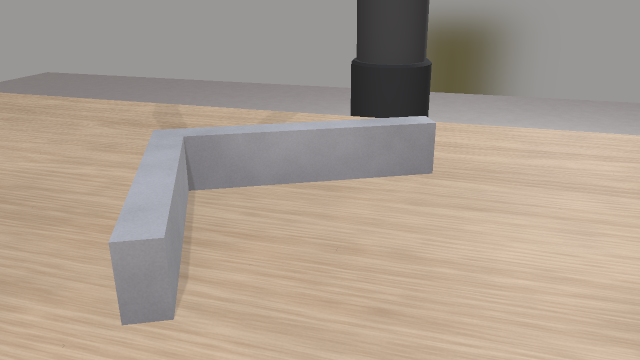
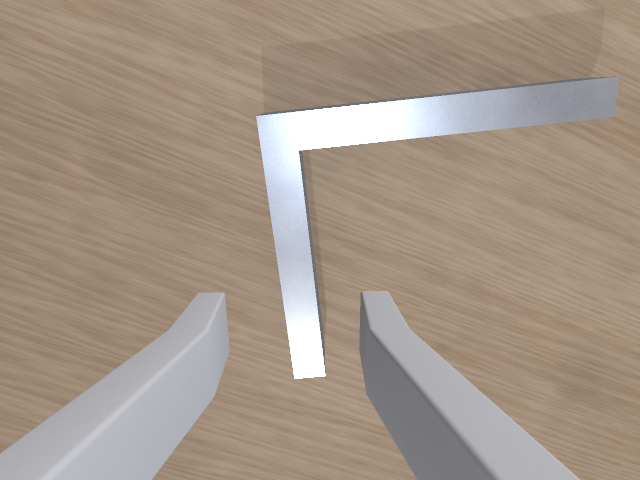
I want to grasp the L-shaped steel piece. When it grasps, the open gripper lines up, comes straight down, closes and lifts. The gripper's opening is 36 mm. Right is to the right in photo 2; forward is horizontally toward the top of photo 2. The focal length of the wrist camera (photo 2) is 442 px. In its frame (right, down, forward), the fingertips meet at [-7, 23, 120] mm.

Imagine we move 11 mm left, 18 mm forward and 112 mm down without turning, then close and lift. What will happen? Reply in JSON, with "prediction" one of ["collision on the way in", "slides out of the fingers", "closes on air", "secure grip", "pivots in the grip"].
{"prediction": "secure grip"}

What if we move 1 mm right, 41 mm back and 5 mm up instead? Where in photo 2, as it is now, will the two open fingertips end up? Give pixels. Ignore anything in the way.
[236, 456] and [360, 455]

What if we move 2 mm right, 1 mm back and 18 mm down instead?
[244, 295] and [360, 294]
